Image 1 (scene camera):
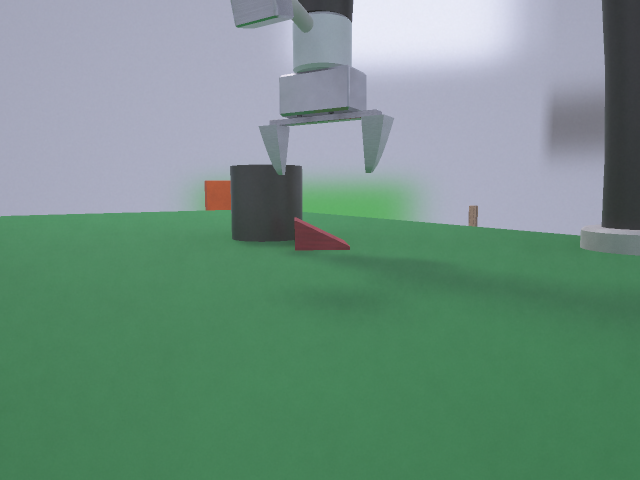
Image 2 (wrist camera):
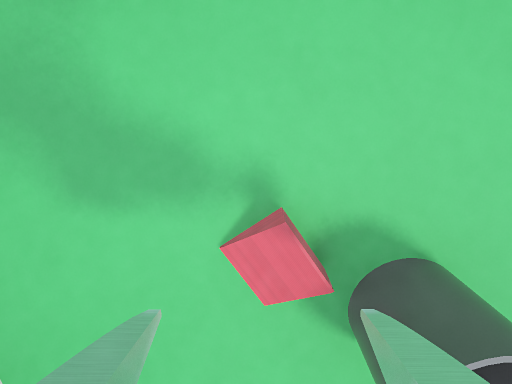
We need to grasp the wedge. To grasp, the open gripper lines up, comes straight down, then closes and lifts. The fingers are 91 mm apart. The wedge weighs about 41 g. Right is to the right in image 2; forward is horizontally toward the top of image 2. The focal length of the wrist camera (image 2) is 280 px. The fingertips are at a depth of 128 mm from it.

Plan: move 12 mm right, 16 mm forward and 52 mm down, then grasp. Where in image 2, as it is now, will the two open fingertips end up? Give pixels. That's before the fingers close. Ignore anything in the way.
[205, 234] and [353, 233]

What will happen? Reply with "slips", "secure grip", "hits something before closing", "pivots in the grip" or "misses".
slips

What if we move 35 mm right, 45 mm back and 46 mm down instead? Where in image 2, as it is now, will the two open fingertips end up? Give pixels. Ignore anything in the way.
[243, 323] and [382, 323]

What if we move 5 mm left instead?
[150, 312] and [349, 311]

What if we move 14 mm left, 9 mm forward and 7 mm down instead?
[136, 285] and [328, 284]

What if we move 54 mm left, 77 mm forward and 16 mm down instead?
[37, 138] and [241, 136]
